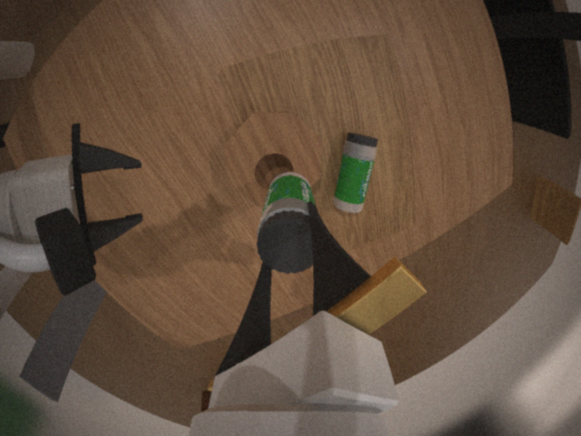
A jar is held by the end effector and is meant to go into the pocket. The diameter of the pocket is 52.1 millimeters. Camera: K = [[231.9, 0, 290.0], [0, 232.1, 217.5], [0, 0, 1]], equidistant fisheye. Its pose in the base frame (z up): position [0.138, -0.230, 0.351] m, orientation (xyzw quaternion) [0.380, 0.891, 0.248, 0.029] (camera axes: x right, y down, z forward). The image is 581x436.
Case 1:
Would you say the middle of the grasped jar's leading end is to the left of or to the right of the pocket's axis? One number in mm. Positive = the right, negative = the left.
+11.2

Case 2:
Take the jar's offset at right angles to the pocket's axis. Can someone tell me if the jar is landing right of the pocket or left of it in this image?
It's landing right of it.

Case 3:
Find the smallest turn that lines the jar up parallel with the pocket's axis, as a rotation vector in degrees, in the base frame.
[-7, -4, 0]

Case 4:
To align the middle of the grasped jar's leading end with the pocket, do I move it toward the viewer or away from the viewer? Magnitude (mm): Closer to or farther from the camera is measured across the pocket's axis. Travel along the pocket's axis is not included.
Toward, 15.2 mm

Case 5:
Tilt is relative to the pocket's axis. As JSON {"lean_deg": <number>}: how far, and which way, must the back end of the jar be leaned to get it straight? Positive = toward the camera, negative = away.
{"lean_deg": -4.7}

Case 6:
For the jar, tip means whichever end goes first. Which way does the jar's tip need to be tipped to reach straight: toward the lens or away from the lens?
Toward the lens, by 4.7°.

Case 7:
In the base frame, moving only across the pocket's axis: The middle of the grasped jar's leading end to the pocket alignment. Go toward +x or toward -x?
+x

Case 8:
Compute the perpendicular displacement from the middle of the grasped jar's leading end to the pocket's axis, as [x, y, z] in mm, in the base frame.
[2.6, -18.7, 0.0]

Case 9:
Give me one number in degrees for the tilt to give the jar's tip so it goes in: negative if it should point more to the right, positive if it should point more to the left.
+6.9°

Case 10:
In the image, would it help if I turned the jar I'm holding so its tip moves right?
No

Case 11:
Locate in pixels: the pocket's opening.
x=274, y=172

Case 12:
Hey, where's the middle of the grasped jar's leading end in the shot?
x=290, y=192

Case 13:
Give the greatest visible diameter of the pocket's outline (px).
39 px

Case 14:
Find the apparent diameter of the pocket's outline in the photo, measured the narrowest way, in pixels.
37 px

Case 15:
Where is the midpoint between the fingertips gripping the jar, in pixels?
x=289, y=225

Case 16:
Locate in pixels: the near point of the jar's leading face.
x=284, y=174

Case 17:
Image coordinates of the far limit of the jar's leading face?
x=295, y=209

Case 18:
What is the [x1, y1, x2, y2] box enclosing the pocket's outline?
[254, 153, 293, 190]

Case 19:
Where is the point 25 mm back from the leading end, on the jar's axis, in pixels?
x=290, y=199

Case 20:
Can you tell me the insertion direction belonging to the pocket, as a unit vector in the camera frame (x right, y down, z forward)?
[-0.14, -0.46, 0.88]

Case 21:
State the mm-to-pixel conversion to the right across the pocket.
0.8

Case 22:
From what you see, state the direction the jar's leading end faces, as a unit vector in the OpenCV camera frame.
[0.00, -0.43, 0.90]

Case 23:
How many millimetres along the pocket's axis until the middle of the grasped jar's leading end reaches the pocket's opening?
Hard to tell at this size: probably 21 to 53 mm. A closer look would settle it.

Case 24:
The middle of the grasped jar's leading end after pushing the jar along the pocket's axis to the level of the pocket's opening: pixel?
x=285, y=180
